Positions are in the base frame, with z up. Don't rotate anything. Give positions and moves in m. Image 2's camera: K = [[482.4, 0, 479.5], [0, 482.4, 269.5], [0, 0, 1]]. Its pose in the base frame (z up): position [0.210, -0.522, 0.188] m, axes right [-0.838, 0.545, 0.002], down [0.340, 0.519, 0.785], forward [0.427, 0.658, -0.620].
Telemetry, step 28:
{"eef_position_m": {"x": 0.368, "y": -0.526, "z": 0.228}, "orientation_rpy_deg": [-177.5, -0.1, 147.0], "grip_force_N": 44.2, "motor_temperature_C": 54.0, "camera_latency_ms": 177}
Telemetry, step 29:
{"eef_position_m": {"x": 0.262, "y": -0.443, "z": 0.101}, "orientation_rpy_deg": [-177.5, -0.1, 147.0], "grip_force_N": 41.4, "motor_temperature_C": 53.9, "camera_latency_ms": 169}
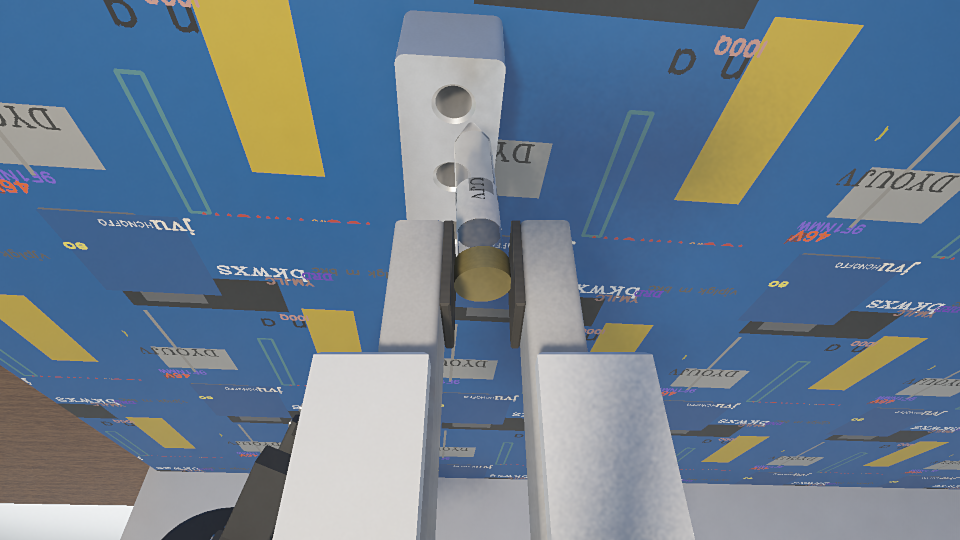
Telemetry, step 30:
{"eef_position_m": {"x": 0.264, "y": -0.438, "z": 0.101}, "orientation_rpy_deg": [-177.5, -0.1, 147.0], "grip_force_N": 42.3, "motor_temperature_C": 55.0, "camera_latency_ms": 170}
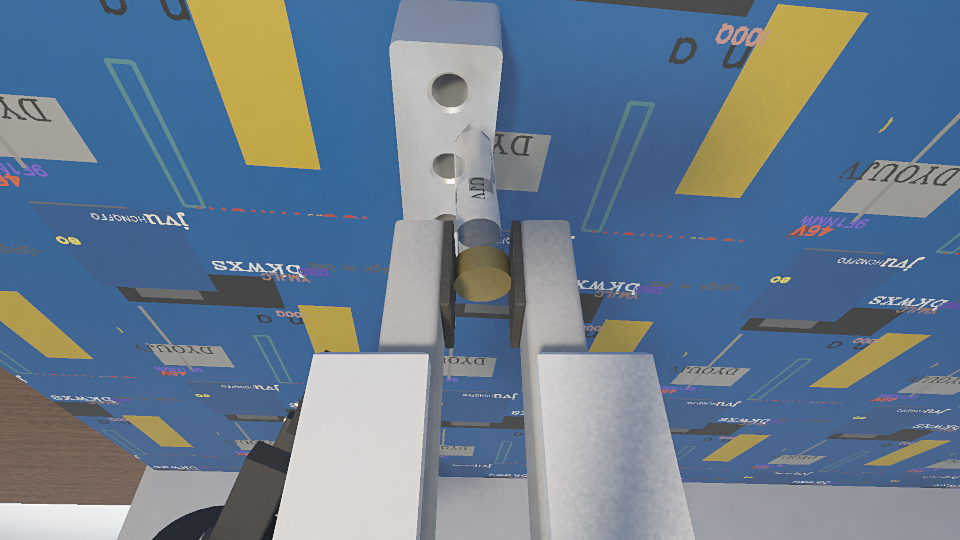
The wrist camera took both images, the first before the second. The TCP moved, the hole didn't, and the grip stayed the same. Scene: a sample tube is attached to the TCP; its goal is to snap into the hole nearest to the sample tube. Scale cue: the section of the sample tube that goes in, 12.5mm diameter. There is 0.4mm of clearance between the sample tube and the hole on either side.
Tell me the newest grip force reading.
42.3 N
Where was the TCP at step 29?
{"x": 0.262, "y": -0.443, "z": 0.101}
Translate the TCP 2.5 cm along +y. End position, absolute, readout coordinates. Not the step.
{"x": 0.264, "y": -0.413, "z": 0.101}
